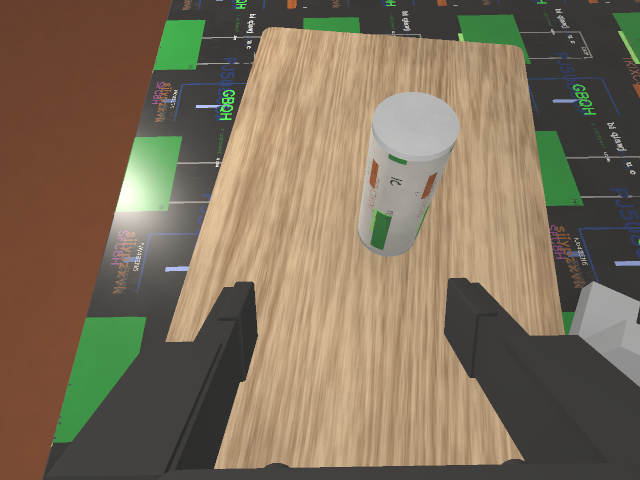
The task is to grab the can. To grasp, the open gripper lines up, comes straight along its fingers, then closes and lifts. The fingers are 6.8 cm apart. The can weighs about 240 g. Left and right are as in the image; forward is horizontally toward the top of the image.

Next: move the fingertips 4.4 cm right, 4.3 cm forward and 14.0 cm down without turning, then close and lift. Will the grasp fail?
Yes
